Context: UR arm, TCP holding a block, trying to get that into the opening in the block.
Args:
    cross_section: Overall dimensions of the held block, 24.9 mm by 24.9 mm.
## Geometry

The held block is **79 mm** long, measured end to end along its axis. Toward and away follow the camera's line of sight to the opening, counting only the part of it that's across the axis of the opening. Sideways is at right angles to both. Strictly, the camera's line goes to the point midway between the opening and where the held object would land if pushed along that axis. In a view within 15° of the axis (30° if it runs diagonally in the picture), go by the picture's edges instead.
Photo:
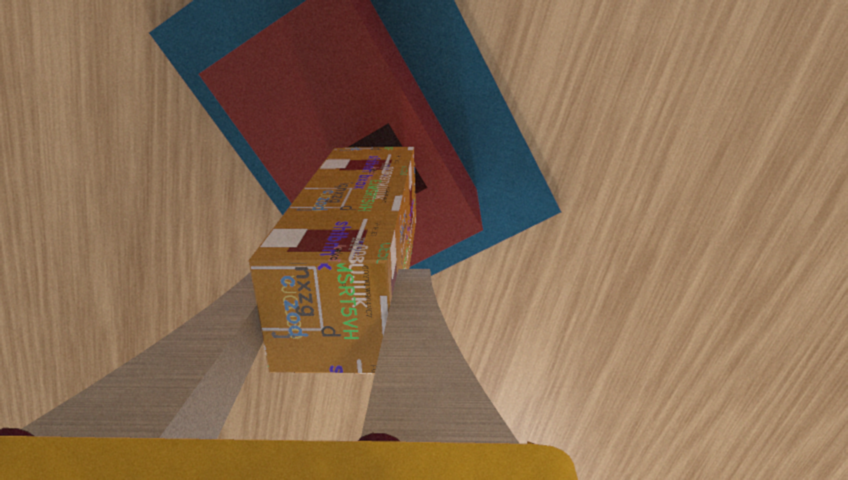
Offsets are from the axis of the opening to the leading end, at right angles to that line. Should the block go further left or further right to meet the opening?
left

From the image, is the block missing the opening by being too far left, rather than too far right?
No

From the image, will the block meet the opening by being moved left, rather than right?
Yes

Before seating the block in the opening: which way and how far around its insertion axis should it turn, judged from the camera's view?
counterclockwise 29°

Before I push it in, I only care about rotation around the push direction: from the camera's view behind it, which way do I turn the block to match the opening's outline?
Counterclockwise
